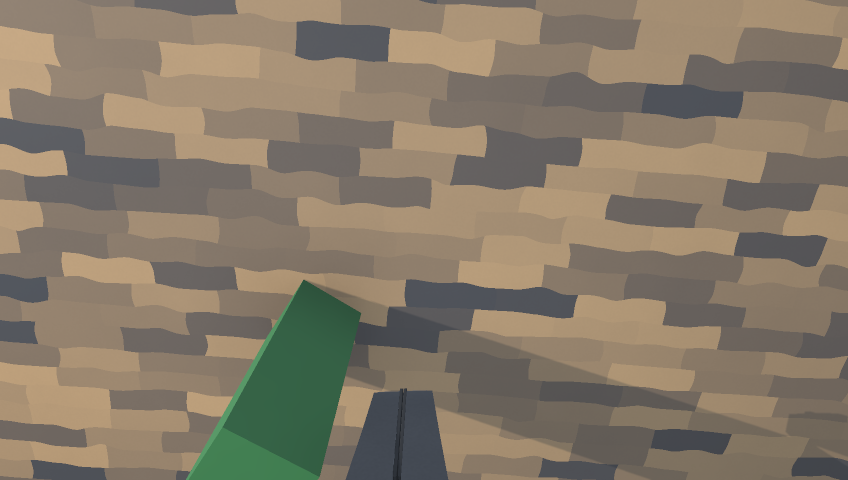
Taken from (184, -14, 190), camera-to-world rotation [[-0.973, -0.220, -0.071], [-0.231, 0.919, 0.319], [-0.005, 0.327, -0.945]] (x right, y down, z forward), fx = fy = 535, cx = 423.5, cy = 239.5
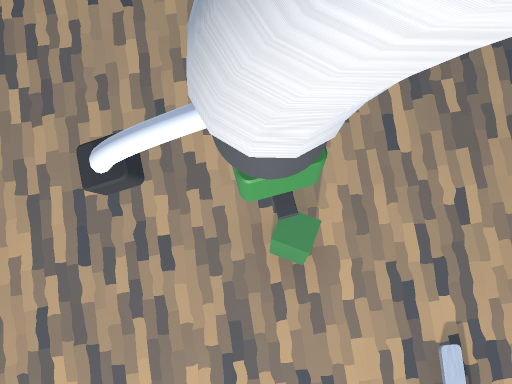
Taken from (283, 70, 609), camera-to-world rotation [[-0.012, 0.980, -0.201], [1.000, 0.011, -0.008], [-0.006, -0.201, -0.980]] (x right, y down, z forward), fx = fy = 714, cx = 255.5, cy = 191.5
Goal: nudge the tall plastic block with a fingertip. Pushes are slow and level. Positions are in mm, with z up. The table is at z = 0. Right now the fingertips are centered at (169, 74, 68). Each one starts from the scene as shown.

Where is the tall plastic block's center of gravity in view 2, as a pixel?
(293, 237)

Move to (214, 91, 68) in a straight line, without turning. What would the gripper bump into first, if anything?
The tall plastic block

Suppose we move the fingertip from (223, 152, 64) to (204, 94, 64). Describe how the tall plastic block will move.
It starts to tip over.
